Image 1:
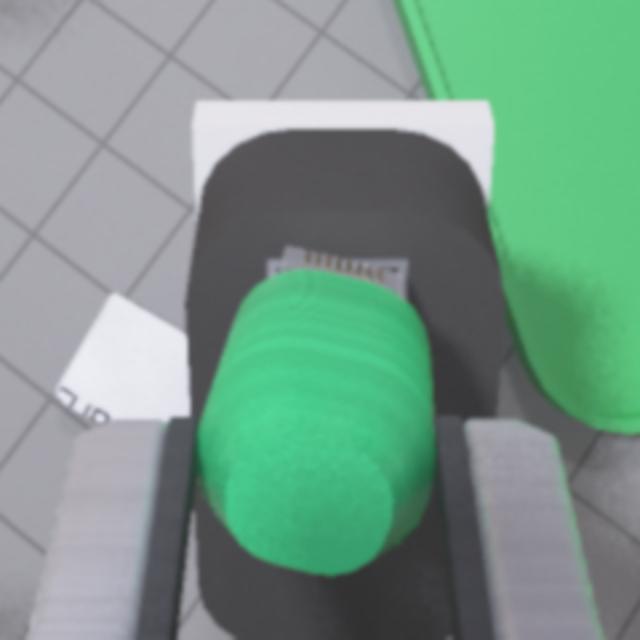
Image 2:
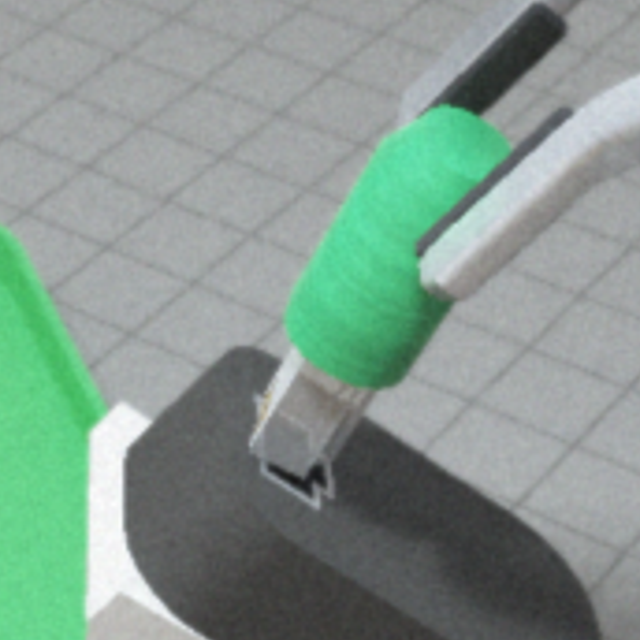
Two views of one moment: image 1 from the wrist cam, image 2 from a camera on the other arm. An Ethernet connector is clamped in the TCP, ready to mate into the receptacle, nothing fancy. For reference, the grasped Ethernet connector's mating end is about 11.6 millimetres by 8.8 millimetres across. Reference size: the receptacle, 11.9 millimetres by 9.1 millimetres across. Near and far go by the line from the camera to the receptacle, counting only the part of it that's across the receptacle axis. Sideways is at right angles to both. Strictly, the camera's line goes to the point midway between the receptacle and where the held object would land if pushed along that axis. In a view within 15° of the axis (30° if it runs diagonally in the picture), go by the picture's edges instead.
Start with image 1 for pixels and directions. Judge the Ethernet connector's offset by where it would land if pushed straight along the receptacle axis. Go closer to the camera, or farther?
Farther.

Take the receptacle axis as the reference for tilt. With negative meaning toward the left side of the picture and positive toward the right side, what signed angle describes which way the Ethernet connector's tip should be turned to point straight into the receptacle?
-3°

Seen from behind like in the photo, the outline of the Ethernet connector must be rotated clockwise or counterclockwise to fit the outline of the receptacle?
counterclockwise

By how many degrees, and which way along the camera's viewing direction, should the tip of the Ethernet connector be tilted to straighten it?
17° toward the camera
